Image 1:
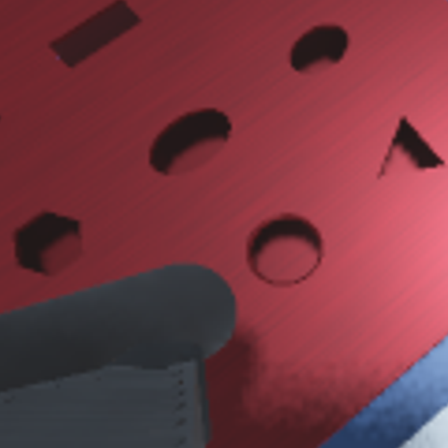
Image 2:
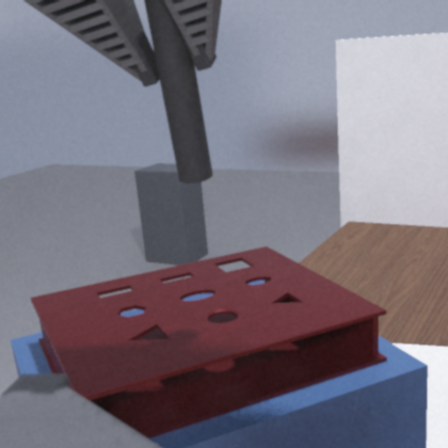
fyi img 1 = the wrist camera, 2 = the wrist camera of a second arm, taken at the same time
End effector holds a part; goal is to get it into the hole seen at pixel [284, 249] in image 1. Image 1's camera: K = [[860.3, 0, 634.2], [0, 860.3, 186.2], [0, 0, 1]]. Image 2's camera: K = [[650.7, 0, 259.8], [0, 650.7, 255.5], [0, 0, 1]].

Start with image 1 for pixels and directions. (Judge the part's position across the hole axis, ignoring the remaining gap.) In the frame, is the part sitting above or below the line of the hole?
Below
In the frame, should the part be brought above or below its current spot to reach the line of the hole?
Above
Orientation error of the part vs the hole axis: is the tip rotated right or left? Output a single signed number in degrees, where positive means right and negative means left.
+1
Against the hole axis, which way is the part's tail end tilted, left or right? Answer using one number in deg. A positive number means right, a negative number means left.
-1
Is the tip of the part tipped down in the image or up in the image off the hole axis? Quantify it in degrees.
Up, 10°
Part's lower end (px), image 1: (183, 313)
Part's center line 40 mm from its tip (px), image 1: (42, 380)
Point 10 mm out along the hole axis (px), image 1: (275, 244)
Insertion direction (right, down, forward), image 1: [-0.21, 0.16, 0.96]
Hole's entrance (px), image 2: (222, 315)
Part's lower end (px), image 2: (196, 176)
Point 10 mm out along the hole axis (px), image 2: (220, 295)
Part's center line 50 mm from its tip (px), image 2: (173, 49)
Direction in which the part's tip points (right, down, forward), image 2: [0.12, 0.88, 0.47]
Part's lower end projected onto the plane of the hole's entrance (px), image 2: (211, 329)
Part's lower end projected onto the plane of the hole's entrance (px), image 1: (279, 320)
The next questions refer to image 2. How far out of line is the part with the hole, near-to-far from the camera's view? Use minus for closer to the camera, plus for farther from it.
-14.0 mm
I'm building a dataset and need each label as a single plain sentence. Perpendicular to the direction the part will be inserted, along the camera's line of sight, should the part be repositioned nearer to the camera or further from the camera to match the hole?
It should be repositioned further from the camera.
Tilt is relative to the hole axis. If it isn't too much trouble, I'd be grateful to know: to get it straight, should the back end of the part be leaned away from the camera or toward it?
Away
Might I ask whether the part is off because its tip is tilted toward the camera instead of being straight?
No
